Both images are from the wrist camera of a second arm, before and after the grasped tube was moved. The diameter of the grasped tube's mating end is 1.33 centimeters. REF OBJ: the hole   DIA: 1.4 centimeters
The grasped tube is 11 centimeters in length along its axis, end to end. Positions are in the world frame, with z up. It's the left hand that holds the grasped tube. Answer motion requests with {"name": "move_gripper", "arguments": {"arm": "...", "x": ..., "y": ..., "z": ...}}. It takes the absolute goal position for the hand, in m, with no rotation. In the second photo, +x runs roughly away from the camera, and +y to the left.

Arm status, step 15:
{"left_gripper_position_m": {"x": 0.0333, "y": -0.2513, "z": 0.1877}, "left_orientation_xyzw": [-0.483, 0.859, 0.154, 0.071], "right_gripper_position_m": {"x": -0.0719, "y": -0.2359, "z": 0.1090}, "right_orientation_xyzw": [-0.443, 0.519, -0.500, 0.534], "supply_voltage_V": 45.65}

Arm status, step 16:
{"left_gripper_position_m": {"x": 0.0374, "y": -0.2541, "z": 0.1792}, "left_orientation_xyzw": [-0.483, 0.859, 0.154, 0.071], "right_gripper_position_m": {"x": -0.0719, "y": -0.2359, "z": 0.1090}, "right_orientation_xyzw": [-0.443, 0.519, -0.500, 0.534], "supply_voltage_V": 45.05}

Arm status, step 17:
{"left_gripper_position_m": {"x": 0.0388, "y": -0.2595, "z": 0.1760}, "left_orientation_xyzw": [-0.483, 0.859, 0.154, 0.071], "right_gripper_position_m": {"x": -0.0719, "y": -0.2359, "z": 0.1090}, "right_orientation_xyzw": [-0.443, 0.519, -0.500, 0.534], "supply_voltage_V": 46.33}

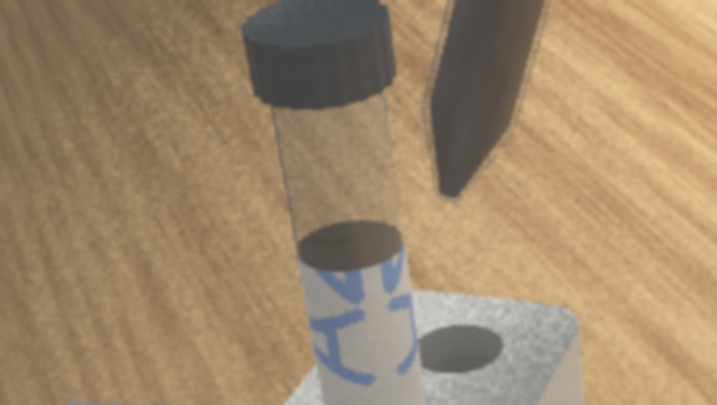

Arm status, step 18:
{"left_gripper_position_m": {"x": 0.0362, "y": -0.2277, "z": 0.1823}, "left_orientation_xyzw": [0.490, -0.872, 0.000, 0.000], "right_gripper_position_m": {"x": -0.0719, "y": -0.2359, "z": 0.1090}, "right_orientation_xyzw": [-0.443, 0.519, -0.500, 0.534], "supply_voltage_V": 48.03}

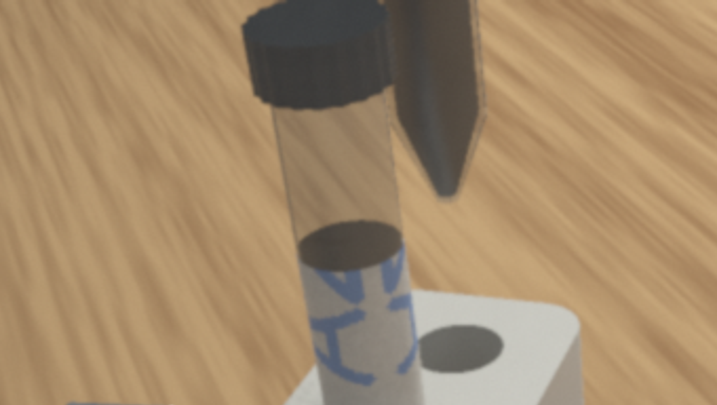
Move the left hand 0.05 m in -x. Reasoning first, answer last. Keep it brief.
Now at {"x": 0.0362, "y": -0.2277, "z": 0.1823}
Move by {"x": -0.0500, "y": 0.0000, "z": 0.0000}
x: 0.0362 - 0.0500 = -0.0138
y: -0.2277 + 0.0000 = -0.2277
z: 0.1823 + 0.0000 = 0.1823
So: {"name": "move_gripper", "arguments": {"arm": "left", "x": -0.0138, "y": -0.2277, "z": 0.1823}}
